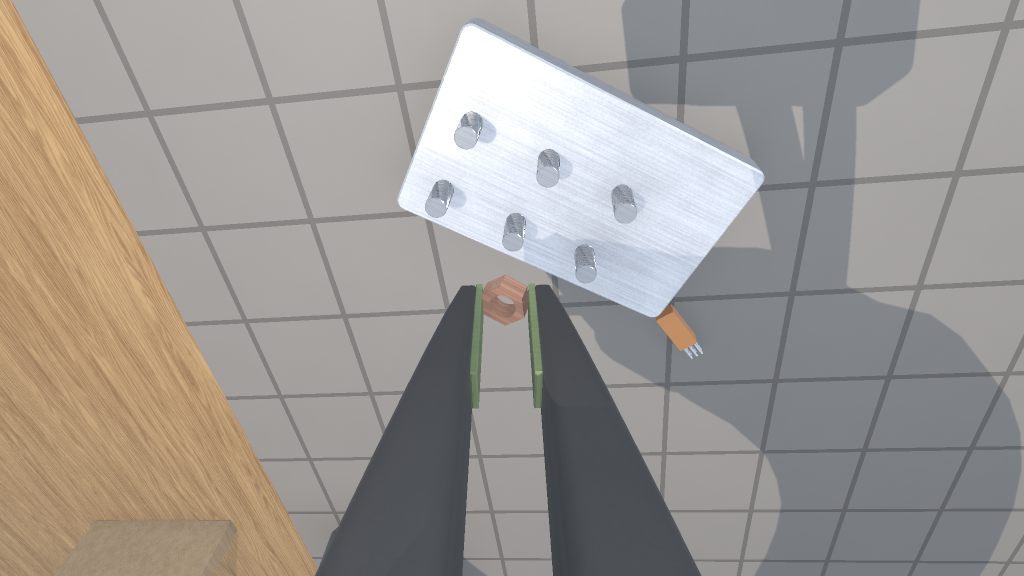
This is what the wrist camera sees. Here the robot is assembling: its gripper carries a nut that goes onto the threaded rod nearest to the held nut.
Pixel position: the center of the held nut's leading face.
(508, 293)

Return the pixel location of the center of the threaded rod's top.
(512, 242)

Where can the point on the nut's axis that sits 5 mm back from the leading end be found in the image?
(504, 303)

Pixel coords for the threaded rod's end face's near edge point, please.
(514, 233)

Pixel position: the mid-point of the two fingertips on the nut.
(505, 299)

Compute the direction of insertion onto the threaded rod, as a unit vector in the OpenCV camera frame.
[0.08, -0.55, 0.83]

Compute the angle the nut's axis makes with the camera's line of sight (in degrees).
41

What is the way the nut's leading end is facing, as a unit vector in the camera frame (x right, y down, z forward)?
[0.26, -0.59, 0.77]

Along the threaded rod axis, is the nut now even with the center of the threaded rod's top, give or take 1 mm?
No

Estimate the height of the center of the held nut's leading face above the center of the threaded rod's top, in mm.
34.1

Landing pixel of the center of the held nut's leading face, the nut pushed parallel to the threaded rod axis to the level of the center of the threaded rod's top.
(516, 240)

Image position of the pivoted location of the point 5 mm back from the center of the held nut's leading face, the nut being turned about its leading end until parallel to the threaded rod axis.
(507, 302)

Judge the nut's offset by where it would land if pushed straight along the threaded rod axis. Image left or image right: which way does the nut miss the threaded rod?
Image right

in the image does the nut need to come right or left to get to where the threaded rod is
left

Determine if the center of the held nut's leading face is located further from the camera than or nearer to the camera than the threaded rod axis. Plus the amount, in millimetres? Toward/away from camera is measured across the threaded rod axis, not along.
1.1 mm nearer

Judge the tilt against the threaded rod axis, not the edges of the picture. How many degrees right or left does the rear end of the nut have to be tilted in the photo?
10° right.
